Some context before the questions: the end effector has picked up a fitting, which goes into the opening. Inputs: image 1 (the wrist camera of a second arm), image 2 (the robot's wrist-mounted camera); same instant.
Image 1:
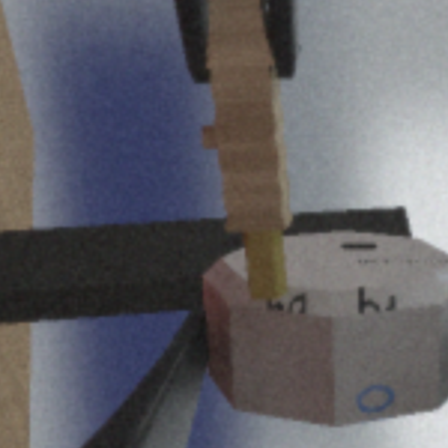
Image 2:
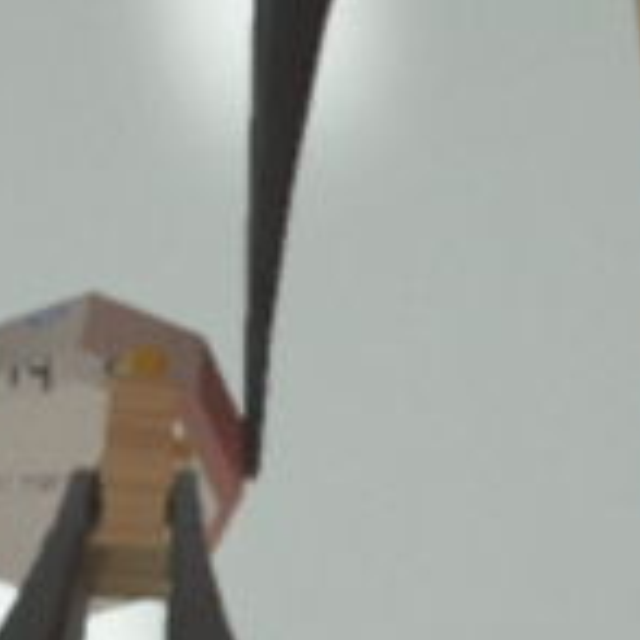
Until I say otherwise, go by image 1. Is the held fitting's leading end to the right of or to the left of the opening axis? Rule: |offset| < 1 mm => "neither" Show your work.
Leading end at [266, 296], opening at [359, 246]
Gap along the axis ≈ 0.3 mm
Pushed straight in, it lands at [267, 298]
Its miss has a component of 92.5 px to the left
Scale that way ≈ 8.14 px/mm
Offset = 92.5 / 8.14 = 11.4 mm
Final answer: Left

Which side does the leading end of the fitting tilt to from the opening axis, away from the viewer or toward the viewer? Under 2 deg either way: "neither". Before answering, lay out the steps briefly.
If it were straight, the fitting would be seen about 74° from end-on
It's seen about 74° from end-on
Its tail end leans 74 - 74 = 0°
Final answer: neither

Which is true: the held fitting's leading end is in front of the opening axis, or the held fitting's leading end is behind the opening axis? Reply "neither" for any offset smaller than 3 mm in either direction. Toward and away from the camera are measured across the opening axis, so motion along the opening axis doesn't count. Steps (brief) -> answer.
Image 1: leading end at [266, 296], opening at [359, 246]
Image 2: leading end at [145, 357], opening at [62, 544]
Let g be the gap along the axis, d the offset away from image 1's camera, and s the offset to the right in image 1
s ≈ -11.4 mm
In image 1 it looks -5.5 mm out along the axis: 0.97 g + 0.24 d + 0.01 s = -5.5
In image 2 it looks -20.7 mm out along the axis: 0.58 g + 0.77 d + 0.24 s = -20.7
Solving: g = 0.3 mm, d = -23.5 mm
Final answer: In front

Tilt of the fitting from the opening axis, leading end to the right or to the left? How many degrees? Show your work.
Leading end at [266, 296]
30 mm back along its center line: [239, 17]
If it were straight, that would be at [256, 17]
The difference has a component of 16.5 px to the left
At about 9.74 px/mm, that's 16.5 / 9.74 = 1.7 mm
Its tail end leans asin(1.7 / 30) = 3° that way, so its leading end points to the right
Final answer: Right, 3 deg
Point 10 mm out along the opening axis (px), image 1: [358, 172]
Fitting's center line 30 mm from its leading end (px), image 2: [133, 519]
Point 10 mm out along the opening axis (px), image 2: [49, 597]
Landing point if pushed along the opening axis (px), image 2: [145, 356]
